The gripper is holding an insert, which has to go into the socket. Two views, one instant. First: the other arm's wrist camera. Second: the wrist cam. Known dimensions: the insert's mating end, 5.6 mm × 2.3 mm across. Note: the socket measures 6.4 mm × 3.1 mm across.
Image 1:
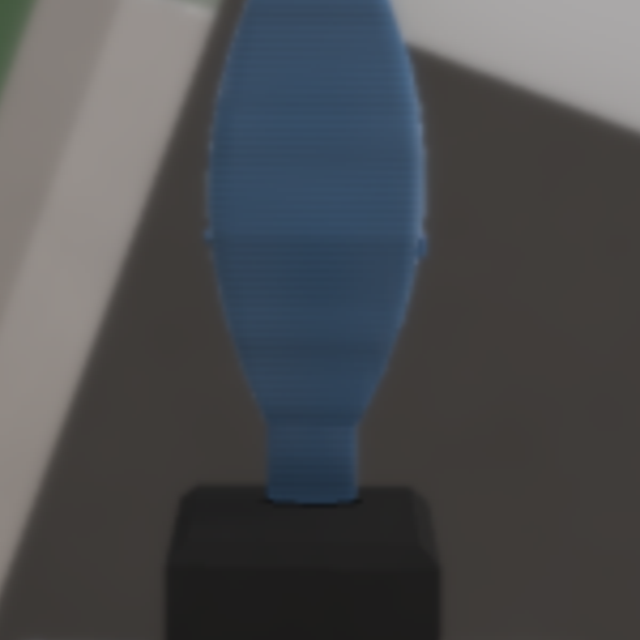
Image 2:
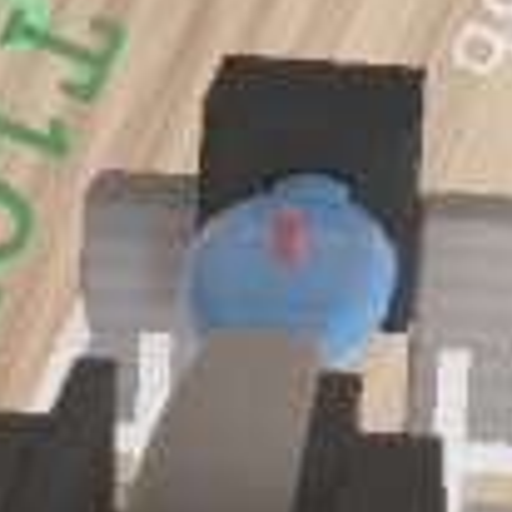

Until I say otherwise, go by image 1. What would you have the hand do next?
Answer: It's lined up and straight, so guide it straight in.
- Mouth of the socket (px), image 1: (310, 501)
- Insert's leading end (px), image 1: (310, 498)
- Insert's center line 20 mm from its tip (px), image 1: (316, 175)
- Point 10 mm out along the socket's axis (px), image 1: (313, 340)
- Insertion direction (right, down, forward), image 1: [-0.02, 1.00, 0.06]
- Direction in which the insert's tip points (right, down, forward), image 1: [-0.02, 1.00, 0.06]
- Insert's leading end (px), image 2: (311, 189)
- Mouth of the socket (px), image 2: (311, 188)
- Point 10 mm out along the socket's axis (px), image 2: (300, 231)
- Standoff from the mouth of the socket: 0 mm
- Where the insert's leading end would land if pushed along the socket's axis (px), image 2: (311, 188)
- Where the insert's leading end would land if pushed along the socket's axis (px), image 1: (310, 501)
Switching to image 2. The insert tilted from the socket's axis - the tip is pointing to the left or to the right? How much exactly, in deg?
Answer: 0.0 degrees
